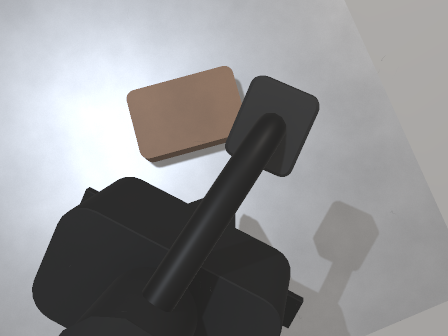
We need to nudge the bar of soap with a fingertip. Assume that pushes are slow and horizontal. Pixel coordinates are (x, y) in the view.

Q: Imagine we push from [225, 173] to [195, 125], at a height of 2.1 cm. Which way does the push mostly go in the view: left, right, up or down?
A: up

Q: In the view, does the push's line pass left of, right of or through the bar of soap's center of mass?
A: Through it

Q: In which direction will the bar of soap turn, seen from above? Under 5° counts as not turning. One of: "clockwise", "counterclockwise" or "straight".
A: straight
